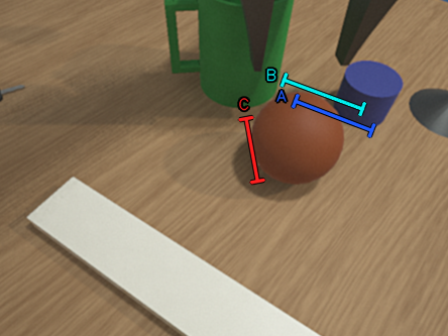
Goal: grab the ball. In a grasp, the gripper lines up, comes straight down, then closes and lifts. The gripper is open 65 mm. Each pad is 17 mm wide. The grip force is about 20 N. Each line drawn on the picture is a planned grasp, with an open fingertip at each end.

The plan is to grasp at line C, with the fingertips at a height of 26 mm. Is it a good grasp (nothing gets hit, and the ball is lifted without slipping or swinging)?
No.
